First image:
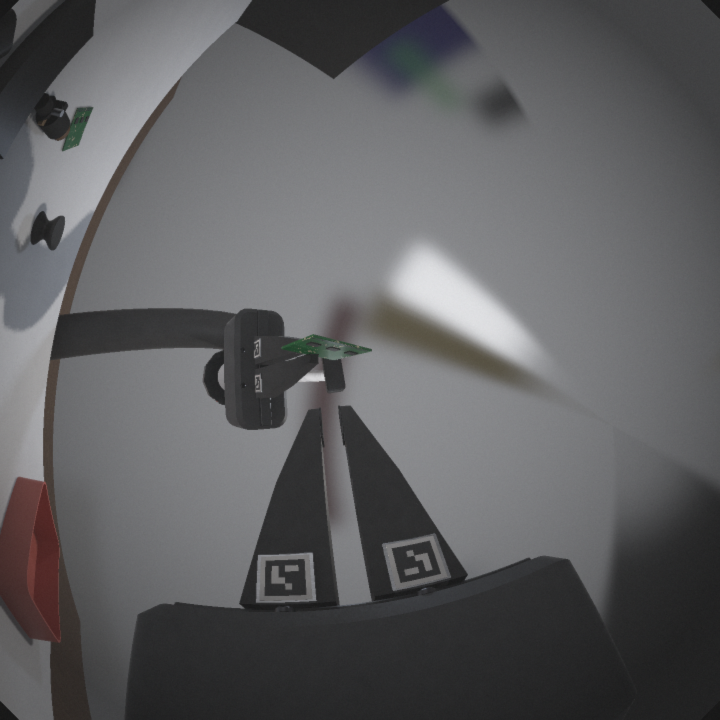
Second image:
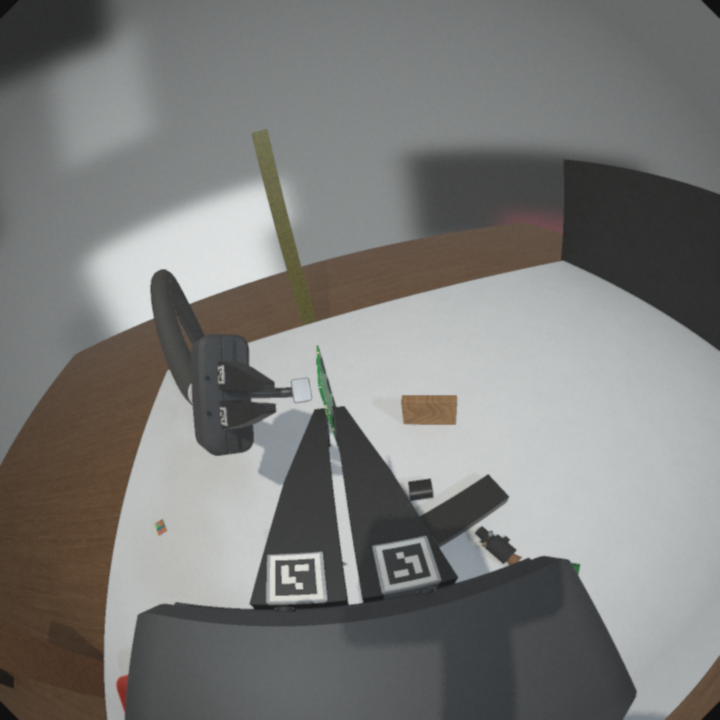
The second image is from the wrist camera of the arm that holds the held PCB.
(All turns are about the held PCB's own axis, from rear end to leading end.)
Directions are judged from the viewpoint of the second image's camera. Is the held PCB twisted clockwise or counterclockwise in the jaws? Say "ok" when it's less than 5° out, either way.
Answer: Counterclockwise
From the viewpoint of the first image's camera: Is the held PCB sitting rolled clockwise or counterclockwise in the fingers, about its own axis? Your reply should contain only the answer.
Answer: Clockwise
